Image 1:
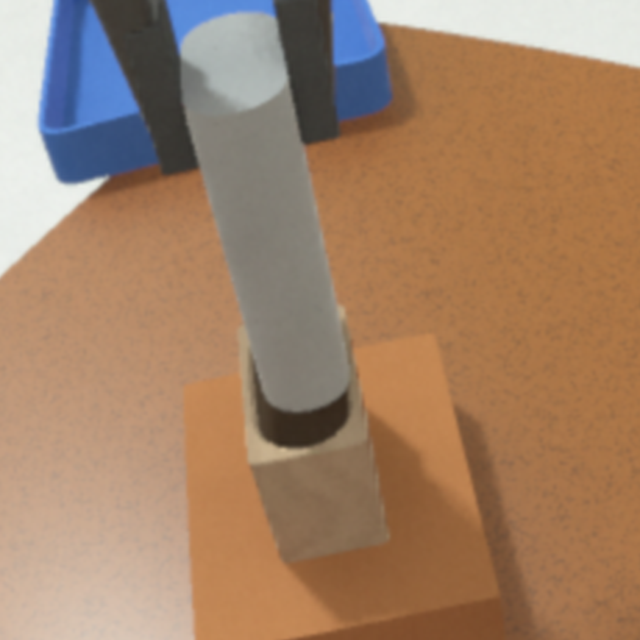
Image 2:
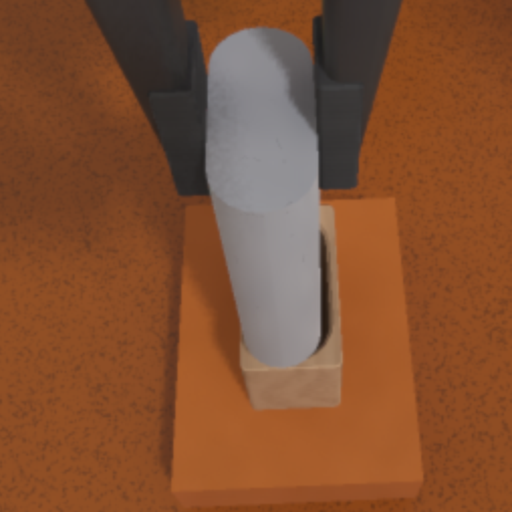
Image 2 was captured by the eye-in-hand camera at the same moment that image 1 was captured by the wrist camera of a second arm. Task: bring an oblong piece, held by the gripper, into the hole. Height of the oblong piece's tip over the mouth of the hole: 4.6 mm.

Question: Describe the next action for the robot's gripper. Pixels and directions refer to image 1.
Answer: Move the oblong piece 2 mm to the left and 4 mm toward the viewer. Then guide it straight in.
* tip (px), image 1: (301, 347)
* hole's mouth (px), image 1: (298, 379)
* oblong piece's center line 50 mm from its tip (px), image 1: (252, 149)
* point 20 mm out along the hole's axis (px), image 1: (279, 306)
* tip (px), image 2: (281, 291)
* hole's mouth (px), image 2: (289, 282)
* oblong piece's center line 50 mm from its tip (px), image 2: (268, 176)
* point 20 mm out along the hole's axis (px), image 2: (286, 244)
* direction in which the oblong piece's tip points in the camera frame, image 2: [0.01, 0.51, 0.86]
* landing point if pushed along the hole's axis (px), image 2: (282, 299)
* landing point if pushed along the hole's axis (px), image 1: (305, 363)
